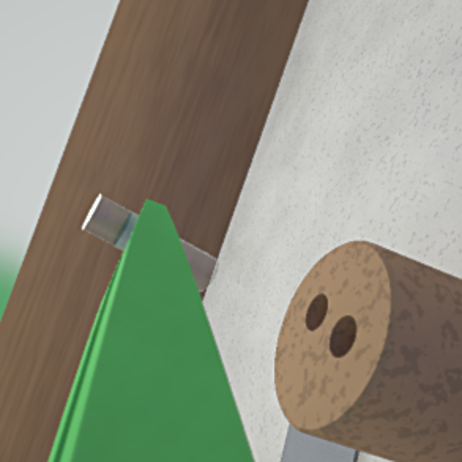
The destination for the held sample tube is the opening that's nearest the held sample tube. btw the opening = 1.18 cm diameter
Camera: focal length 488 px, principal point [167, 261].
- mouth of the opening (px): [316, 312]
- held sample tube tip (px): [209, 275]
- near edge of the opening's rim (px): [325, 315]
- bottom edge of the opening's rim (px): [309, 330]
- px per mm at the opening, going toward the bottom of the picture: 3.3
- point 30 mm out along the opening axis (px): [226, 278]
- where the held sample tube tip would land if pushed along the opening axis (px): [314, 314]

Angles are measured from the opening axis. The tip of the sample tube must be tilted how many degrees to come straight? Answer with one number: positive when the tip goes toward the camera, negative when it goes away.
+3°

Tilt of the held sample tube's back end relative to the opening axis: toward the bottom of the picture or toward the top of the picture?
up

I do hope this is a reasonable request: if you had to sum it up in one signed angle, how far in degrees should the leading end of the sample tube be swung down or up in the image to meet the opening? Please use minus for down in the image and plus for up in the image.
+8°

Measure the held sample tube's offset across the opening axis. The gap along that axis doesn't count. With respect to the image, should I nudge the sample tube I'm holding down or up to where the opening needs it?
up

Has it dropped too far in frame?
Yes
